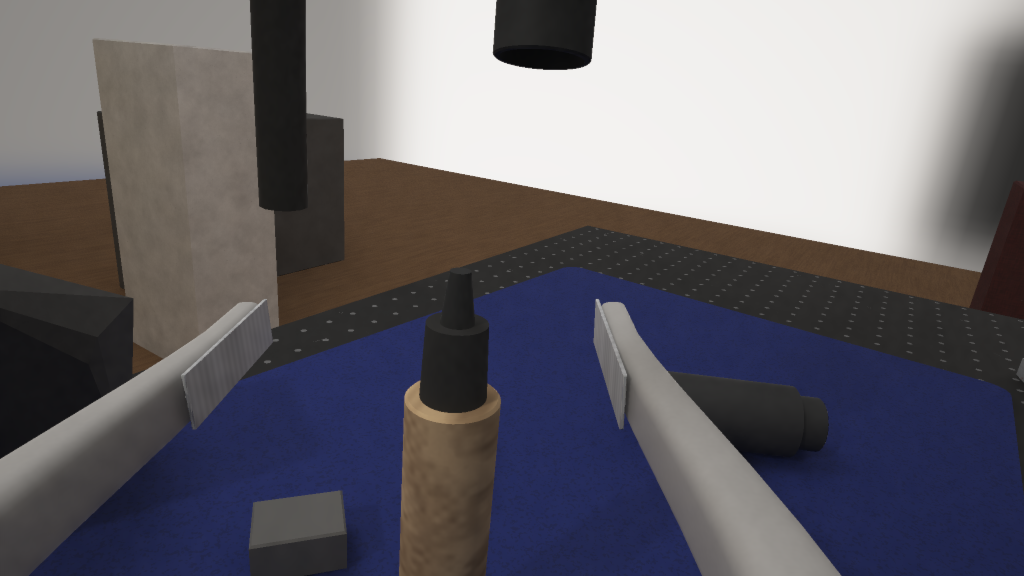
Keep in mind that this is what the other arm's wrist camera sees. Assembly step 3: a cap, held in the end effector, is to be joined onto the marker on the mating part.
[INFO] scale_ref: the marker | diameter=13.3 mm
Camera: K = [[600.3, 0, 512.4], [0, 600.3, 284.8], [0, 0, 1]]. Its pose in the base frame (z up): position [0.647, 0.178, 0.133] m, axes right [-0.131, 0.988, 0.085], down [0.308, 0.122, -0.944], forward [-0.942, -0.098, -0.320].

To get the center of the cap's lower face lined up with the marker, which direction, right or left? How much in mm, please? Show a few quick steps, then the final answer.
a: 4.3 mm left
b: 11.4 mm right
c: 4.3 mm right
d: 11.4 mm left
Leading end at (541, 59), marker at (460, 270)
Gap along the axis ≈ 37.4 mm
Pushed straight on, it lands at (522, 269)
Its miss has a component of 61.1 px right
Scale that way ≈ 5.38 px/mm
Offset = 61.1 / 5.38 = 11.4 mm
Answer: d
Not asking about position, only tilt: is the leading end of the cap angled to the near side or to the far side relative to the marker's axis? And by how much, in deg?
10° to the near side
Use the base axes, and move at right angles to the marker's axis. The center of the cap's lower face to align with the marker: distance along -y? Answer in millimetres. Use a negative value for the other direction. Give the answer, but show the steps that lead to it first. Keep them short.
Move right ≈ -11.4 mm, along [-0.14, 0.99, 0.00]
Move to the far side ≈ -3.6 mm, along [-0.99, -0.14, 0.00]
y: -11.4 × 0.99 + -3.6 × -0.14 = -10.8 mm
Answer: 10.8
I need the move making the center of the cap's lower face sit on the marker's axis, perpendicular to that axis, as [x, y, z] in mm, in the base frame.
[5.2, -10.7, 0.0]
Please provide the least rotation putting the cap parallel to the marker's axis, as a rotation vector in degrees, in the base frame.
[-2, 10, 0]
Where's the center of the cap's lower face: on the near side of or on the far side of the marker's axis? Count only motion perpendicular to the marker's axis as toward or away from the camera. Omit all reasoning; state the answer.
Far side
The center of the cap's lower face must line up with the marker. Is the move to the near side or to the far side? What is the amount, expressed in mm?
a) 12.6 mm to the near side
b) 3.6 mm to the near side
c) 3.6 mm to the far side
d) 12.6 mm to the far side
b
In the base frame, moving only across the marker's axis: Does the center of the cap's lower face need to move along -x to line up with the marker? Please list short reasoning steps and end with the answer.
Move right ≈ -11.4 mm, along [-0.14, 0.99, 0.00]
Move to the far side ≈ -3.6 mm, along [-0.99, -0.14, 0.00]
x: -11.4 × -0.14 + -3.6 × -0.99 = 5.2 mm
Answer: No
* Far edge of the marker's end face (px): (461, 267)
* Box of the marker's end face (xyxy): [449, 267, 471, 274]
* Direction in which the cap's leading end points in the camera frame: [-0.08, 0.99, 0.15]
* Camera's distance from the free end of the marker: 11.0 cm
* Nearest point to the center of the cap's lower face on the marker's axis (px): (473, 52)
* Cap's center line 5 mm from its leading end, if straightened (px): (544, 27)
